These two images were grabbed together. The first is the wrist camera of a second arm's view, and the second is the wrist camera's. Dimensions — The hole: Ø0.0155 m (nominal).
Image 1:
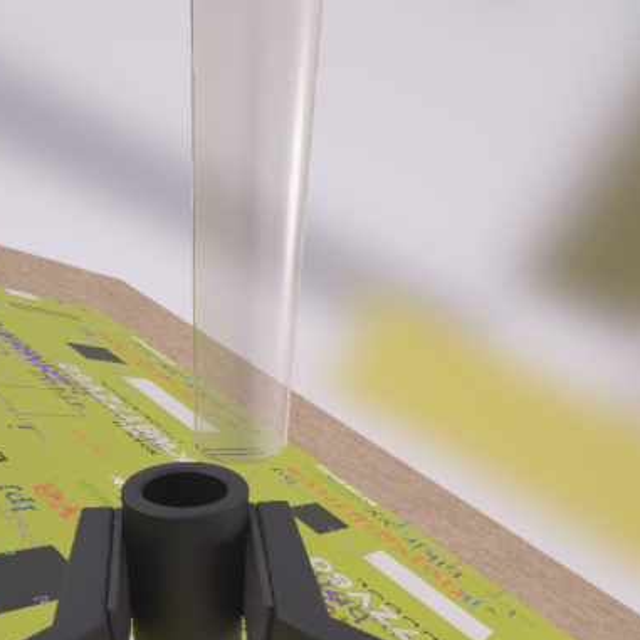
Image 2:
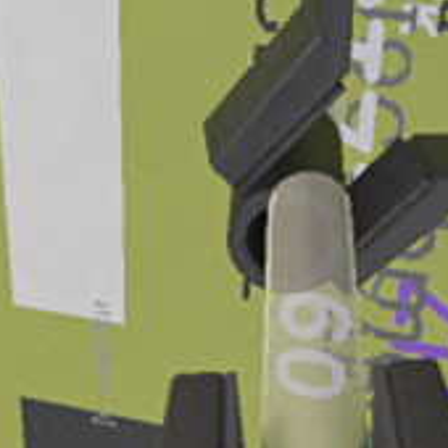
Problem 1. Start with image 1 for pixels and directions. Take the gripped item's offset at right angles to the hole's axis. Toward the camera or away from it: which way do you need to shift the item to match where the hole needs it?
Away
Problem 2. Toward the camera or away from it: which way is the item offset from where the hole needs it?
Toward
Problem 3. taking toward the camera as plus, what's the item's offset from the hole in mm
+12.0 mm
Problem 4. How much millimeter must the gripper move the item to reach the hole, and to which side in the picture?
8.9 mm to the left
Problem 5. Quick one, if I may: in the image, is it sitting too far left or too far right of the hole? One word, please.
right
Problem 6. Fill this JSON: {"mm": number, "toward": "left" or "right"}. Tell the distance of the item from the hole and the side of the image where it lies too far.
{"mm": 8.9, "toward": "right"}
